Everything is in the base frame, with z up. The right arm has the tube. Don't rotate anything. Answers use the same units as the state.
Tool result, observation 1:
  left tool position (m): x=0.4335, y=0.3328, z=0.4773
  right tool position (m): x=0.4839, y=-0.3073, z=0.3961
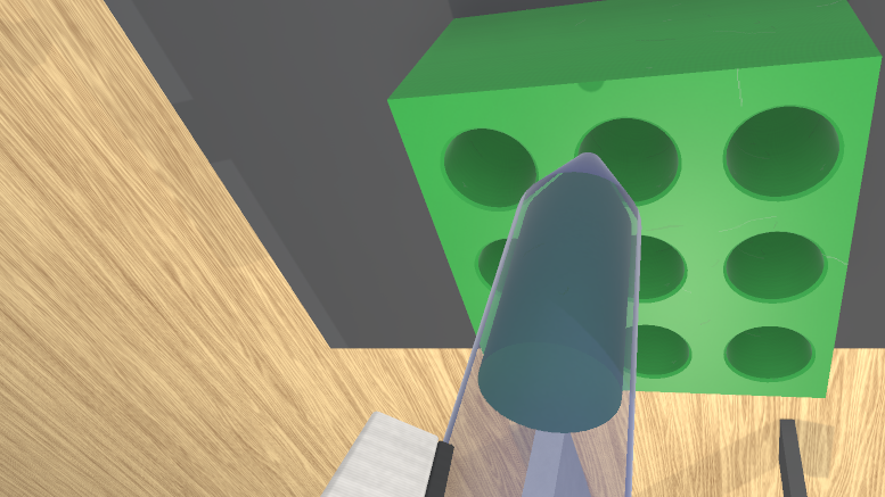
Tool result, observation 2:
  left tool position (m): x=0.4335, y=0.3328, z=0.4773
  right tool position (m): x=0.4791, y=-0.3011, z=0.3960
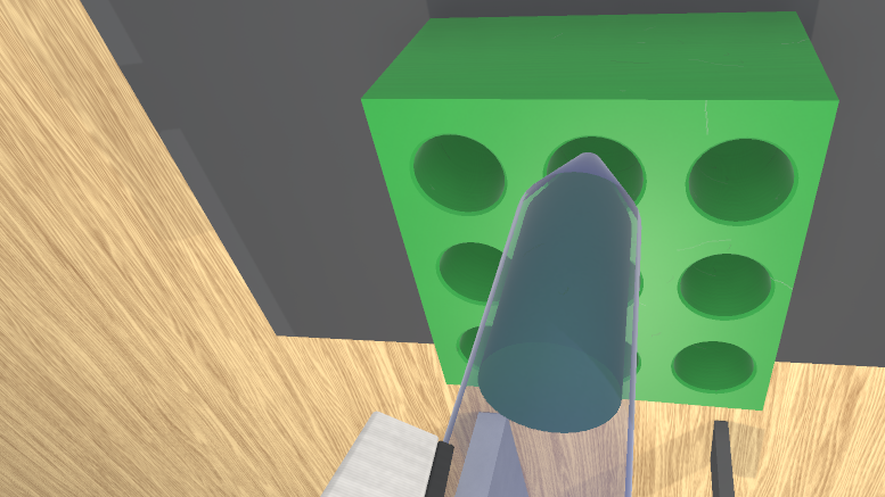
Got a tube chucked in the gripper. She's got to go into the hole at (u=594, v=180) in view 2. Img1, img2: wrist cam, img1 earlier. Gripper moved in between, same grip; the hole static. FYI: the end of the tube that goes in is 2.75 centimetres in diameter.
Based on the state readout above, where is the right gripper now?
x=0.4791, y=-0.3011, z=0.3960
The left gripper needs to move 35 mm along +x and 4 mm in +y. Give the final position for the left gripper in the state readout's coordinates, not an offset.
x=0.4685, y=0.3368, z=0.4773
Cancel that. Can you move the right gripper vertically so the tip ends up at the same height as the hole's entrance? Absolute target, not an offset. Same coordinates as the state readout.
x=0.4791, y=-0.3011, z=0.3807
